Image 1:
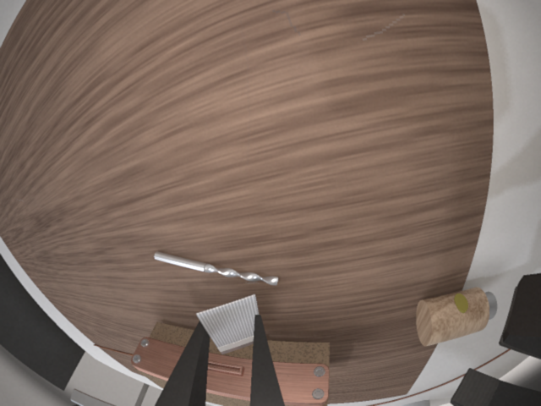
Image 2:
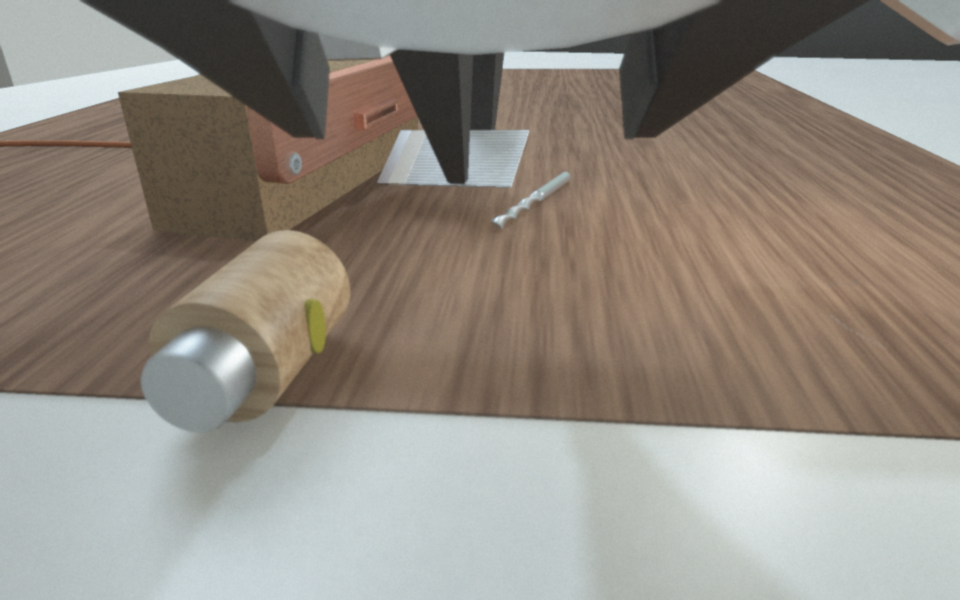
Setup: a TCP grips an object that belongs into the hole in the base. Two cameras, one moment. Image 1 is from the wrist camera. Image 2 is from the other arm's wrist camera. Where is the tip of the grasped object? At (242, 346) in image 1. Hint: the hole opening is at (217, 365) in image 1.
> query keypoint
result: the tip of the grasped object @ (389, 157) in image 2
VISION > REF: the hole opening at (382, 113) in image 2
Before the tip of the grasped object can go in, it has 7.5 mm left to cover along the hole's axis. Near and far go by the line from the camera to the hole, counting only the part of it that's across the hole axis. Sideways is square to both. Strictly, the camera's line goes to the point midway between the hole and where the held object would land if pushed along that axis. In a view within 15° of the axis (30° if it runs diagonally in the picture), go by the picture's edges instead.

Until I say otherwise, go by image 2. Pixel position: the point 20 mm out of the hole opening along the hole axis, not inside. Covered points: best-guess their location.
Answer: (437, 116)
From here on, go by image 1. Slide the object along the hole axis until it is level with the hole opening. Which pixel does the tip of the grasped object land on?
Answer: (245, 352)
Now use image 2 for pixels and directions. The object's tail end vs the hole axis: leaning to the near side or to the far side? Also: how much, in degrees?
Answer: near side, 5°
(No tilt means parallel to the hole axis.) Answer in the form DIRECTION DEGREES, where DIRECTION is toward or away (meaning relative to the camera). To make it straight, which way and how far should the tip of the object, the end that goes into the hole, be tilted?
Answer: toward 5
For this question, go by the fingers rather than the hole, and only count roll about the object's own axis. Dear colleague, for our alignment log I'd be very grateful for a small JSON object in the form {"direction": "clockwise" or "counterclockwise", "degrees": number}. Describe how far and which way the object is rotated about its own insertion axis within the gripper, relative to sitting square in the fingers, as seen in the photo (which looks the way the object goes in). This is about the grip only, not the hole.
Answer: {"direction": "counterclockwise", "degrees": 22}
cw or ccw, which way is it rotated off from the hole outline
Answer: ccw
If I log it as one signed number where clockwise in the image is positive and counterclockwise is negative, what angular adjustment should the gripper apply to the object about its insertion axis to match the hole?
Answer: 31°
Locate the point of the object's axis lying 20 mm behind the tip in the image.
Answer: (444, 157)
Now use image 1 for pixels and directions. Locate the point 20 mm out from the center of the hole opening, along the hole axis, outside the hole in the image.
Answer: (206, 351)
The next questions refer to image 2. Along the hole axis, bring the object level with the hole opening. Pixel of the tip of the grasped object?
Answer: (369, 155)
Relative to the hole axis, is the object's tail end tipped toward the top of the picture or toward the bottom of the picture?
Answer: up
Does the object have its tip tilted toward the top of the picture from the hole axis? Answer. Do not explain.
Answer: no
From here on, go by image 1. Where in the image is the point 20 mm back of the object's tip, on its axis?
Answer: (236, 331)
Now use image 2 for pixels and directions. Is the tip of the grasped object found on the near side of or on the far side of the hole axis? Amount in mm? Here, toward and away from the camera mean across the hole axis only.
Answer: near side, 10.5 mm
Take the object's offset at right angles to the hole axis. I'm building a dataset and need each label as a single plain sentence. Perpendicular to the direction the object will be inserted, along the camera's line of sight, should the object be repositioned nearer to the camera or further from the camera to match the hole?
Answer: It should be repositioned further from the camera.
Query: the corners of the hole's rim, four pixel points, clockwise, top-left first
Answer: (367, 117), (396, 104), (397, 110), (367, 124)
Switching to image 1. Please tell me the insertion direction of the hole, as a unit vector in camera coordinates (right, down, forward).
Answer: [0.12, 0.86, 0.50]
